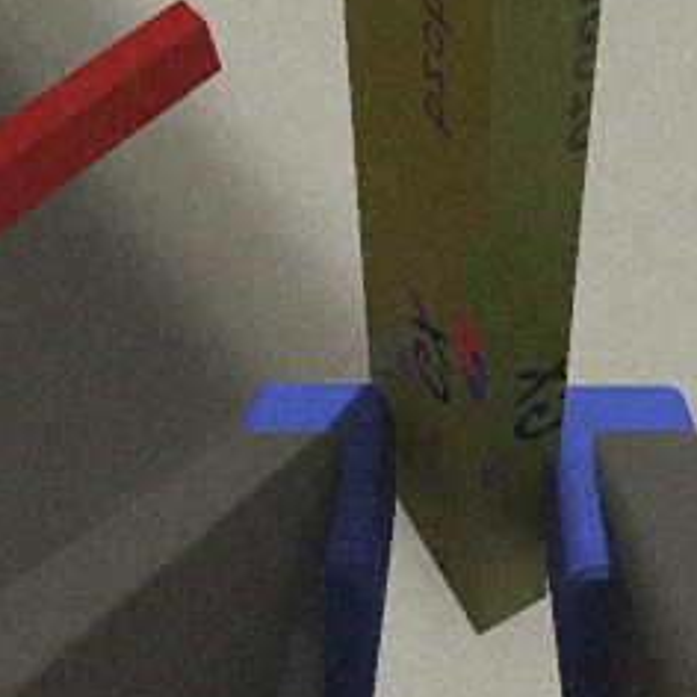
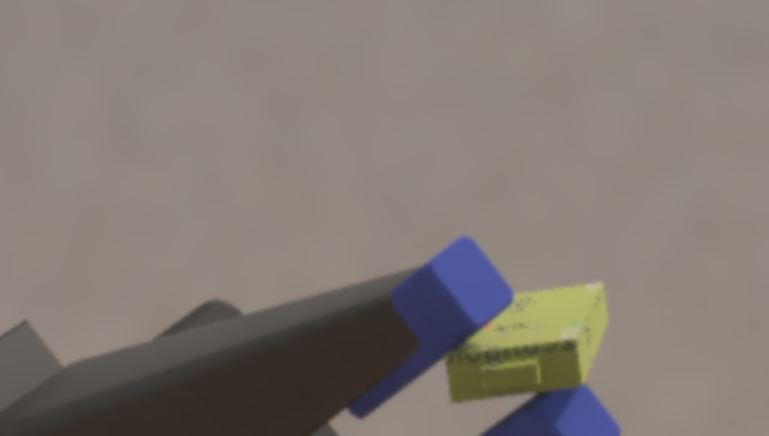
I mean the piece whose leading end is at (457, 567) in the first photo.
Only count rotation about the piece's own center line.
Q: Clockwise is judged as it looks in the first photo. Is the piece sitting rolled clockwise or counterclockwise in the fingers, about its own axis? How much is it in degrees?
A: counterclockwise, 30 degrees
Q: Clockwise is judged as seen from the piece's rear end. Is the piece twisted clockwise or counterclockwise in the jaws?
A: counterclockwise
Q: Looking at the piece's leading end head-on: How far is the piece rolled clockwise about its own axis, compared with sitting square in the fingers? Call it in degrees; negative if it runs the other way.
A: 30
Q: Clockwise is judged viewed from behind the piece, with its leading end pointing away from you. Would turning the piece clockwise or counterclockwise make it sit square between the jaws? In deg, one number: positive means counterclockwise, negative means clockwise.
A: -30
